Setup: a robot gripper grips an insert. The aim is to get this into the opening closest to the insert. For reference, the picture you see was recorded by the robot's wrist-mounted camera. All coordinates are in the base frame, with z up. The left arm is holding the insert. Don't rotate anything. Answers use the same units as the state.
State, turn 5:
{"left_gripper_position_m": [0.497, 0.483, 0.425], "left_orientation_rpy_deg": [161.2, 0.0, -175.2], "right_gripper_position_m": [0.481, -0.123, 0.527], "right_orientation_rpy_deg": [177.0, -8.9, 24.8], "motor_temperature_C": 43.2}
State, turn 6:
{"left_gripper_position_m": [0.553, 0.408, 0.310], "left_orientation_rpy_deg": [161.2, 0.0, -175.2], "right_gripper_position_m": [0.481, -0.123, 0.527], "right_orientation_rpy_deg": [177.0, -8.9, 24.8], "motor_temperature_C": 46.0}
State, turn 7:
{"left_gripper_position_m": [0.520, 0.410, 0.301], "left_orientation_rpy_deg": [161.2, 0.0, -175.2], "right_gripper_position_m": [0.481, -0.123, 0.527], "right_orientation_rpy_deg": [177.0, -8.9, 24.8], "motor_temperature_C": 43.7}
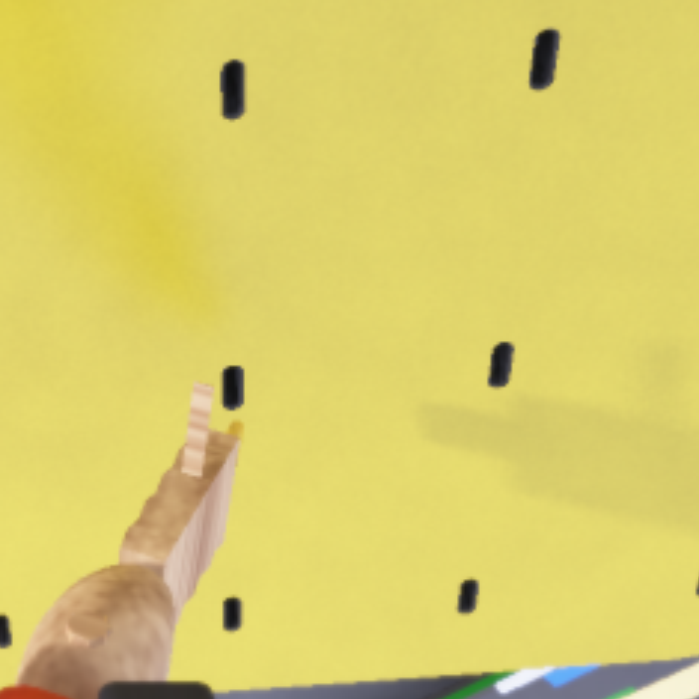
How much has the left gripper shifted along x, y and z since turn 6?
[-0.033, 0.002, -0.009]
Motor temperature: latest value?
43.7 C
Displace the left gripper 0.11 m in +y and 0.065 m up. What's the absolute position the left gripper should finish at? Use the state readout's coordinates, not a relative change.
[0.520, 0.520, 0.366]
